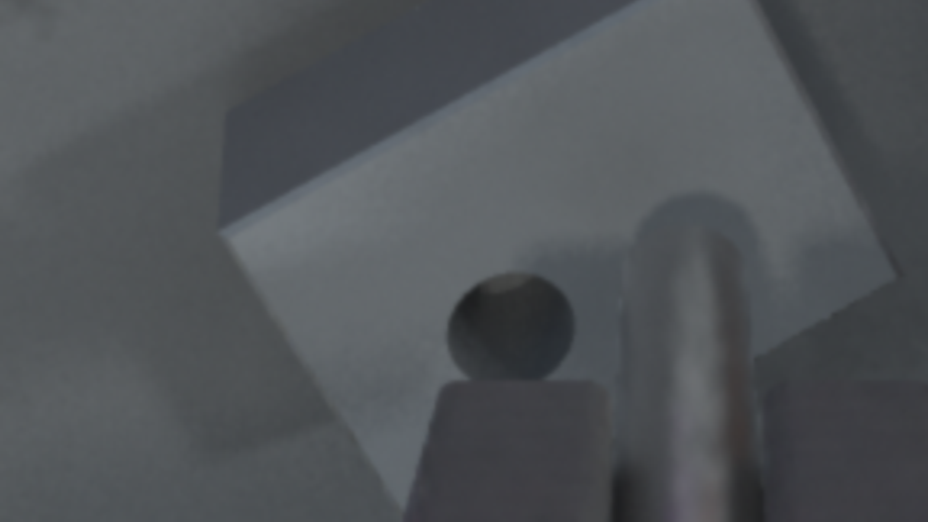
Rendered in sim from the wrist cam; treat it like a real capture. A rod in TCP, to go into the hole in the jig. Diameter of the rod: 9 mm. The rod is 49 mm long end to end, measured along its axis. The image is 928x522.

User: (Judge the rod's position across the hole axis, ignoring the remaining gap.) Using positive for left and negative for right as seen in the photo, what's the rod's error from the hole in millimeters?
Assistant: -13 mm
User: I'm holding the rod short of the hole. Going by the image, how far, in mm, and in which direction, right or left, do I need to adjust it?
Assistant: 13 mm, left
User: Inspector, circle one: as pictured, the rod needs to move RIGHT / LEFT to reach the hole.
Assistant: Left
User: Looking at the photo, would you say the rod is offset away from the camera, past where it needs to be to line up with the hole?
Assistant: No
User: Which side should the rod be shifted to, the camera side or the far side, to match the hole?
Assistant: The far side, 5 mm.
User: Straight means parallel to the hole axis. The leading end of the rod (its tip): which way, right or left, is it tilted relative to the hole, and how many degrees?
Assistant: Right, 10.6°
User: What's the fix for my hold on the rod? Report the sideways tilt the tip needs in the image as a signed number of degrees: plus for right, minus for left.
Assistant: -10.6°
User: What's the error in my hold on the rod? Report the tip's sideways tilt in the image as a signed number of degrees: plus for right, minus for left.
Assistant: 10.6°
